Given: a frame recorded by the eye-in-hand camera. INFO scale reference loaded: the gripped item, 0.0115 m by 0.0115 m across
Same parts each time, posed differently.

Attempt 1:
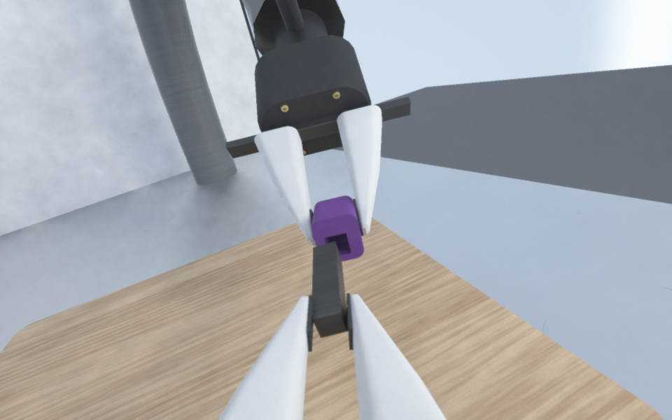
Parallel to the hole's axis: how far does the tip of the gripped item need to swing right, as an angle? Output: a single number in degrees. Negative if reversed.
1
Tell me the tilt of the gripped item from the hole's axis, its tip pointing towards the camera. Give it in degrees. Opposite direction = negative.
8
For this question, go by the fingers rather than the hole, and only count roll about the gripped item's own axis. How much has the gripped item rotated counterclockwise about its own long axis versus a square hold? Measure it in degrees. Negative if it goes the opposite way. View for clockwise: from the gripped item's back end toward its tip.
14
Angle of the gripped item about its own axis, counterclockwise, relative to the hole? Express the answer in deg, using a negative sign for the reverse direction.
3
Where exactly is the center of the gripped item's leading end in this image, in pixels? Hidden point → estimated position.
(327, 252)
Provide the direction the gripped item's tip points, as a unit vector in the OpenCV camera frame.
[-0.06, -0.47, 0.88]

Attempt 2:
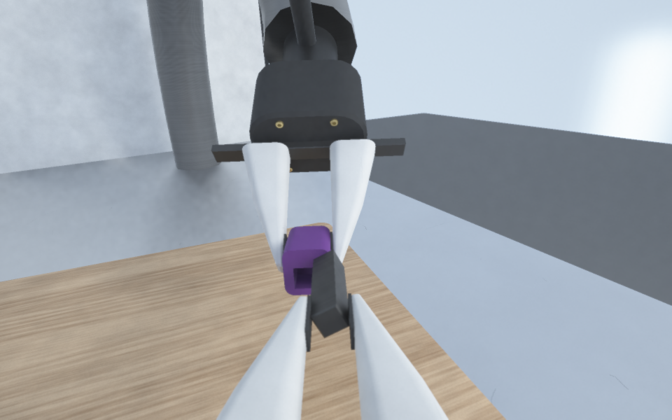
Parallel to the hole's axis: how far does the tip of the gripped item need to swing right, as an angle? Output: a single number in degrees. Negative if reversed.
1
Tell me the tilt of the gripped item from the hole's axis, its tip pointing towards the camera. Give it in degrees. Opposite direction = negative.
0
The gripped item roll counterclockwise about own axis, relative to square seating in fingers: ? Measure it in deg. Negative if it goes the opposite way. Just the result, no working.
26
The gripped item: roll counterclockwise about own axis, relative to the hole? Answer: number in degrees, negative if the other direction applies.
26
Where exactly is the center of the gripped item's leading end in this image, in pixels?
(328, 262)
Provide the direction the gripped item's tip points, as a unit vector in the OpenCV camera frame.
[-0.04, -0.34, 0.94]

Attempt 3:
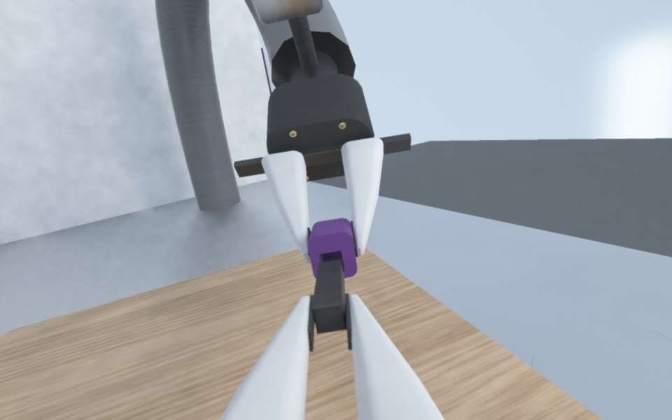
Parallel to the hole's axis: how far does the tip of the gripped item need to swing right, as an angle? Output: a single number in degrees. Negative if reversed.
0
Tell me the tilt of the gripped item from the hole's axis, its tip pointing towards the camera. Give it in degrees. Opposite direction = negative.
0
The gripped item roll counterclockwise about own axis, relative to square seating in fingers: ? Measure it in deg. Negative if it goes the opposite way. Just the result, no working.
7
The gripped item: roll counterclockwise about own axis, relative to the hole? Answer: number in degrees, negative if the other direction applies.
0
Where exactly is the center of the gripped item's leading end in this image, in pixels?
(331, 270)
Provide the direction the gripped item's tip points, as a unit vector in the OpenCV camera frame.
[-0.01, -0.22, 0.98]

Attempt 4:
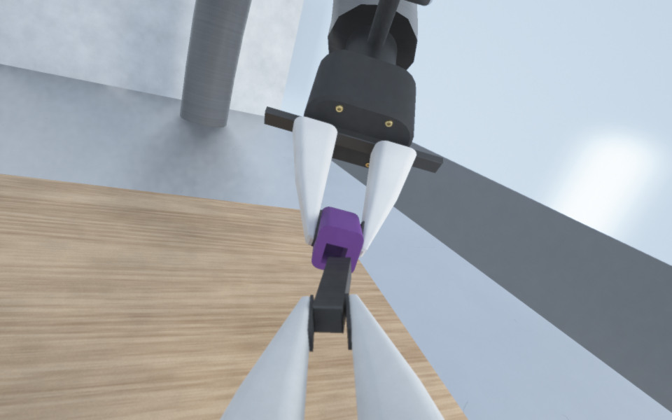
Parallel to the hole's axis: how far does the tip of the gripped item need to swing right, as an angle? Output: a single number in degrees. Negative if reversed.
-7
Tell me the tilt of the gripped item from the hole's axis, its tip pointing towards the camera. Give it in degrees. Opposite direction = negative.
-4
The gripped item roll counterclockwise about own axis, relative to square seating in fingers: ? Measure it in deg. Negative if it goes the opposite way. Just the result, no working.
0
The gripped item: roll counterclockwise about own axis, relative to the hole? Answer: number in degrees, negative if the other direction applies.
18
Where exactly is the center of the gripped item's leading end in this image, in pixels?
(339, 267)
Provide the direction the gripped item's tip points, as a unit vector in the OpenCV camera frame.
[0.09, -0.27, 0.96]

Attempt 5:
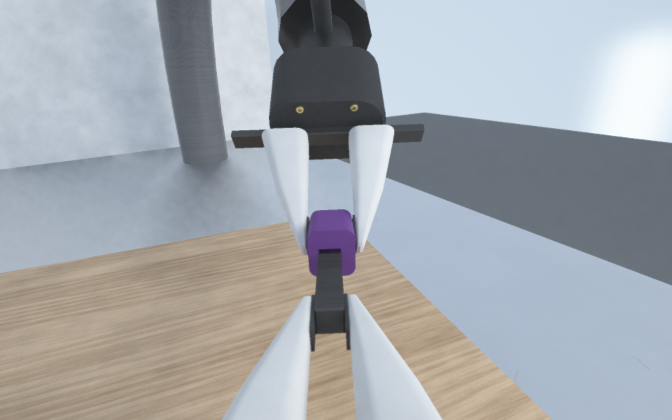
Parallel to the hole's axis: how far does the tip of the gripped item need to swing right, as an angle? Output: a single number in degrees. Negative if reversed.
0
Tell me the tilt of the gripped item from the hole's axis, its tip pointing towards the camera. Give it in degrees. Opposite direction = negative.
0
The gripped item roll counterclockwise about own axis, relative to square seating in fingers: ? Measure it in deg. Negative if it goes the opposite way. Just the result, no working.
0
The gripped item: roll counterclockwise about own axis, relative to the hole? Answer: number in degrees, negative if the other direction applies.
0
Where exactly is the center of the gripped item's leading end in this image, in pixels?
(330, 262)
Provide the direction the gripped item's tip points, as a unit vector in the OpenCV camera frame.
[-0.03, -0.33, 0.94]

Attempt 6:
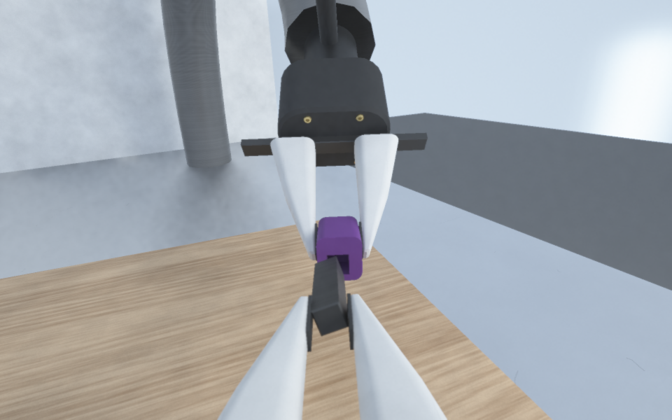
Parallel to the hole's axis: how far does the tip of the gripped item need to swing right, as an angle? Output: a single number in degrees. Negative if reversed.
0
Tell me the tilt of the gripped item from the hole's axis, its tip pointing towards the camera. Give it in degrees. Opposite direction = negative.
-5
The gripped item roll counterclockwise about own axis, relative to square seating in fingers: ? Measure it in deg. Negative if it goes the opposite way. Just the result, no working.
18
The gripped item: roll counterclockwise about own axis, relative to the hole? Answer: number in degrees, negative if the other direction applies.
18
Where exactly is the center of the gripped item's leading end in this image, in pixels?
(329, 269)
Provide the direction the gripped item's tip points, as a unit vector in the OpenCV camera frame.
[-0.03, -0.24, 0.97]

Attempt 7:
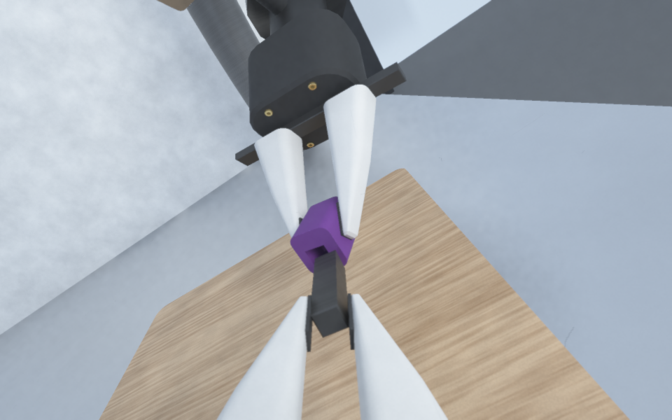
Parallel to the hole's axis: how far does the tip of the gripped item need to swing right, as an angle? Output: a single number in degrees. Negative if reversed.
9
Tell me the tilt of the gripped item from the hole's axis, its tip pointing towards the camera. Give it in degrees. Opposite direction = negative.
-17
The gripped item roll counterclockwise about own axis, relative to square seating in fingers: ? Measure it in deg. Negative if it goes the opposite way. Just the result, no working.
23
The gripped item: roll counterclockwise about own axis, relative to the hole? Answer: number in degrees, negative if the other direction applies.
-5
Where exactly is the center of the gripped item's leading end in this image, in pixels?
(330, 262)
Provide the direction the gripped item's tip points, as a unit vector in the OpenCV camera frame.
[-0.03, -0.33, 0.94]

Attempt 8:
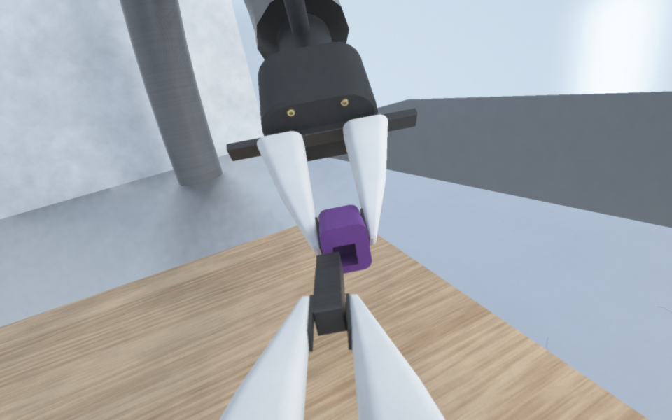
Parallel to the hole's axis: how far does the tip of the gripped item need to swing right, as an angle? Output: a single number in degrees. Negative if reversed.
-3
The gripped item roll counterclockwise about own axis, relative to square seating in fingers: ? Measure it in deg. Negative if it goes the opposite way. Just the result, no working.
9
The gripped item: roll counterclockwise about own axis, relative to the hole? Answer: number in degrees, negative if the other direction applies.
1
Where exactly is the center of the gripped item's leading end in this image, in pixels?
(330, 262)
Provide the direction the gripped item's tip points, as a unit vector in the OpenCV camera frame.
[-0.03, -0.33, 0.94]
